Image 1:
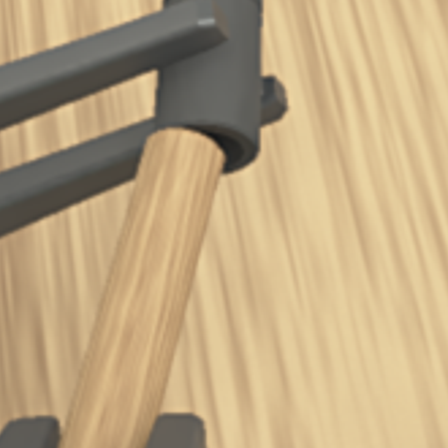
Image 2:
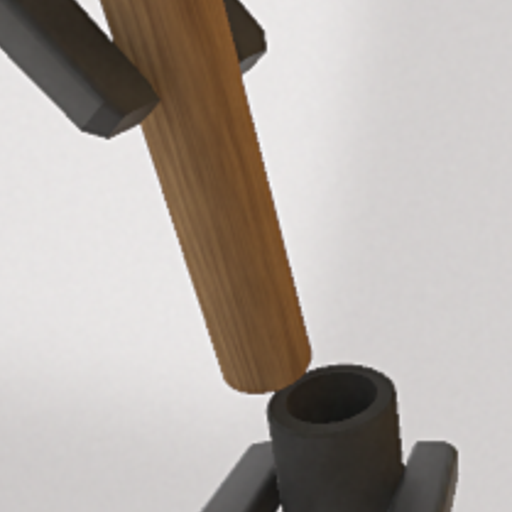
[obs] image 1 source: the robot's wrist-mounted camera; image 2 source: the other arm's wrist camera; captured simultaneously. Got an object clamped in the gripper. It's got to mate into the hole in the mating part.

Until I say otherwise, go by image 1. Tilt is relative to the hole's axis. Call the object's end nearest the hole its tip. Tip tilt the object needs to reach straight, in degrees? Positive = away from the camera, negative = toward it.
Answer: +5°
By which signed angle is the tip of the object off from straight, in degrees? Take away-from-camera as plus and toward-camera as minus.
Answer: -5°
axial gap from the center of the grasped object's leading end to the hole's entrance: 3.0 mm
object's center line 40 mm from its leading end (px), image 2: (174, 41)
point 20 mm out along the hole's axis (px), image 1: (198, 295)
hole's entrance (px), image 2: (331, 396)
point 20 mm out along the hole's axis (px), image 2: (310, 233)
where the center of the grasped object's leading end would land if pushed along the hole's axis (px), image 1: (188, 123)
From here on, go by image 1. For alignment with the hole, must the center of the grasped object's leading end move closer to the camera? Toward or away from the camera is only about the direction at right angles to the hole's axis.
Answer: no
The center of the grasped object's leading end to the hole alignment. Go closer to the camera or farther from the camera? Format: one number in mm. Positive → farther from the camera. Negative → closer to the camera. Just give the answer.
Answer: 6.5
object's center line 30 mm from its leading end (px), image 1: (122, 383)
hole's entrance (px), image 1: (205, 151)
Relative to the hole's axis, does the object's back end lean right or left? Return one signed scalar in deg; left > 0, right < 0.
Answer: 11
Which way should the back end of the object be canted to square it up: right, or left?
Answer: It should be canted right.
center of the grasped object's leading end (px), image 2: (269, 367)
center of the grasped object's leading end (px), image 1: (187, 144)
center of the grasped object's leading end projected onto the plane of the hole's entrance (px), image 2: (272, 390)
